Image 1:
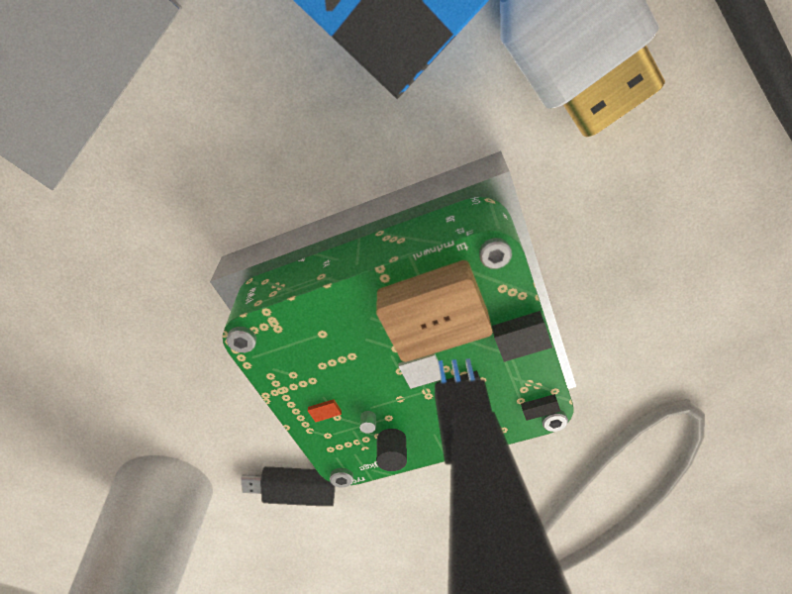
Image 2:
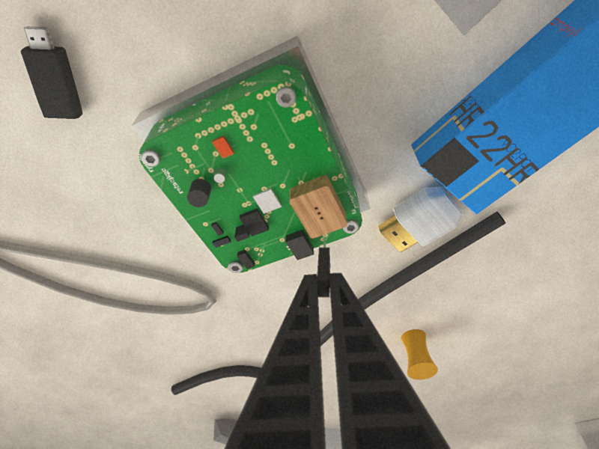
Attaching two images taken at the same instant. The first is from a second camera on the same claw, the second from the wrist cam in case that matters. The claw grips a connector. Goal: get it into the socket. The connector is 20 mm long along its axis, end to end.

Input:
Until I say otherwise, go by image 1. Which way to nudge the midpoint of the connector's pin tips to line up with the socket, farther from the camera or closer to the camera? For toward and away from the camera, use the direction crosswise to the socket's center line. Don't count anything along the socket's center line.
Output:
Farther
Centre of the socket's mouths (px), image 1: (435, 322)
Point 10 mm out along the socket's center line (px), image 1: (438, 355)
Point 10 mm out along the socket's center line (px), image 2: (320, 230)
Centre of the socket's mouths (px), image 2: (319, 213)
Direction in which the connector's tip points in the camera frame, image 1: [-0.07, -0.65, 0.76]
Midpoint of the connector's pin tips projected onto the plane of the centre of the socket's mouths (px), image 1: (448, 316)
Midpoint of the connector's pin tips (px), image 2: (325, 242)
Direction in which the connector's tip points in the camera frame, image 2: [0.08, -0.68, 0.73]
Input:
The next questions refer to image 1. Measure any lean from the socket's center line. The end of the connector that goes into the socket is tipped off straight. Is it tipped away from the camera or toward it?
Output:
toward
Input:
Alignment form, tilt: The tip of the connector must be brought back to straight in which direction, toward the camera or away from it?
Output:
The tip must be brought back 6° away from the camera.
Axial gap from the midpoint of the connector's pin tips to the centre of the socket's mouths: 13.4 mm
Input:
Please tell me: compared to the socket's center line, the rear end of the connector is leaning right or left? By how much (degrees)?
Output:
3 degrees right
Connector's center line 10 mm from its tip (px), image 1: (462, 404)
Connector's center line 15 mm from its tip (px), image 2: (323, 275)
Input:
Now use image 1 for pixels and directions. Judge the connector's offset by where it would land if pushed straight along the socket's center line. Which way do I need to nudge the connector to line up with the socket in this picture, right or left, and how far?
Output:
Left, 2.7 mm
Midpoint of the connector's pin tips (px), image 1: (453, 361)
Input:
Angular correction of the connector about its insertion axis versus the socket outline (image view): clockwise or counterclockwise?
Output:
counterclockwise
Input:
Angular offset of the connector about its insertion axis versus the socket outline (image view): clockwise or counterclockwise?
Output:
clockwise
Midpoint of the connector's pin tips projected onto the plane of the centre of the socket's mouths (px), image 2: (323, 218)
